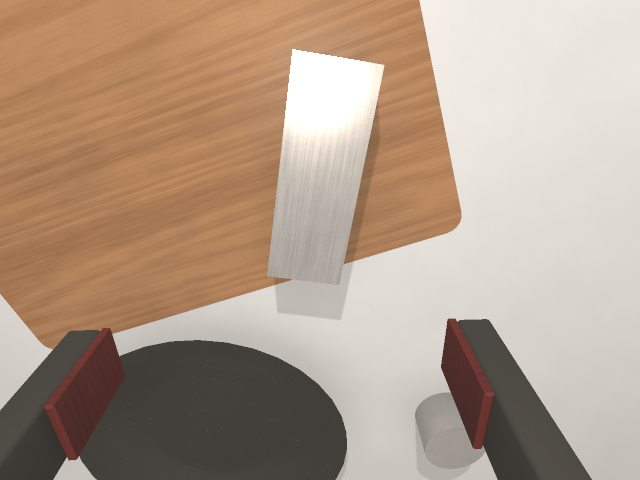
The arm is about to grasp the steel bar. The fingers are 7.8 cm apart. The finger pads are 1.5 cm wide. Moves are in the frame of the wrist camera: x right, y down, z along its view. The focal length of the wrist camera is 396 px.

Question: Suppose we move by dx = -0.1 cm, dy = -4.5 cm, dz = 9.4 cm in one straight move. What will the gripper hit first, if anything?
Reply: Nothing

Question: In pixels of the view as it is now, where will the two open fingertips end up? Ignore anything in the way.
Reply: [216, 201] and [379, 197]

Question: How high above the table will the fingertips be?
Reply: 5.0 cm

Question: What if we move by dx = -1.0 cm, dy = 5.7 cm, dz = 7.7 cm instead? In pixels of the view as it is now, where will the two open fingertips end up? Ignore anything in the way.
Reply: [186, 432] and [365, 427]

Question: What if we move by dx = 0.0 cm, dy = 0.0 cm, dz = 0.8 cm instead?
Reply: [135, 342] and [433, 334]

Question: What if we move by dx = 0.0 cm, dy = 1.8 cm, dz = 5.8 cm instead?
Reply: [195, 357] and [396, 351]
